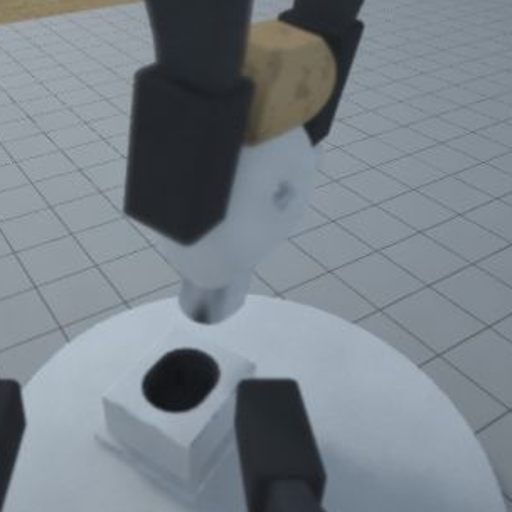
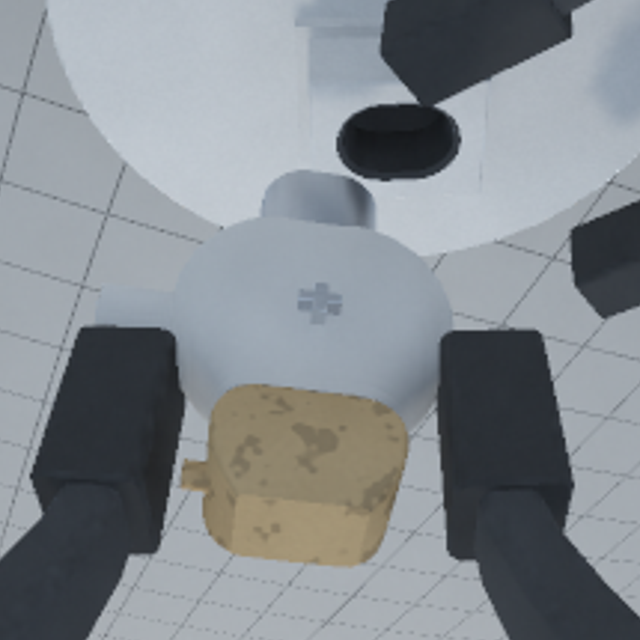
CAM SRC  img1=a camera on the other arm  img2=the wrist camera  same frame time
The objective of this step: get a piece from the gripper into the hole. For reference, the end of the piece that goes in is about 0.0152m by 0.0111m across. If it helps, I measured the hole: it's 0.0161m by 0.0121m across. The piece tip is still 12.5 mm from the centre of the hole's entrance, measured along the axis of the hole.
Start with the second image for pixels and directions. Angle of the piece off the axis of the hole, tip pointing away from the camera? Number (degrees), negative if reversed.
+8
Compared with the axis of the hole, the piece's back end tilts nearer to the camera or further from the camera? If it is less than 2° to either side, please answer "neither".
Nearer
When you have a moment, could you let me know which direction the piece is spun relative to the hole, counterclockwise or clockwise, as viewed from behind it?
Clockwise
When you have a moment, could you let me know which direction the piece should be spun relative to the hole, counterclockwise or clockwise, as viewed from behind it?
Counterclockwise
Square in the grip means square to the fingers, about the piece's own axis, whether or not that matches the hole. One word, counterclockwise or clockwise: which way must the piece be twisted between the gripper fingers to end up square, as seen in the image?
counterclockwise
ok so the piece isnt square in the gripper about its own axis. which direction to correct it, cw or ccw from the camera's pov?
ccw
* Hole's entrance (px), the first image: (181, 378)
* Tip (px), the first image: (211, 301)
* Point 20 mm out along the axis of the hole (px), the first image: (181, 306)
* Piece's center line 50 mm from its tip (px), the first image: (268, 59)
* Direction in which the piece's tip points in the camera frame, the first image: [-0.12, 0.75, 0.65]
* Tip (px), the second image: (319, 205)
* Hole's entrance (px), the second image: (398, 143)
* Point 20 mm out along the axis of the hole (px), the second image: (410, 239)
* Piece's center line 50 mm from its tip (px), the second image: (300, 503)
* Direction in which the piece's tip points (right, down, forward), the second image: [-0.01, -0.49, 0.87]
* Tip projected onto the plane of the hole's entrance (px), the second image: (318, 147)
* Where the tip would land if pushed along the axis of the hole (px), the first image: (209, 344)
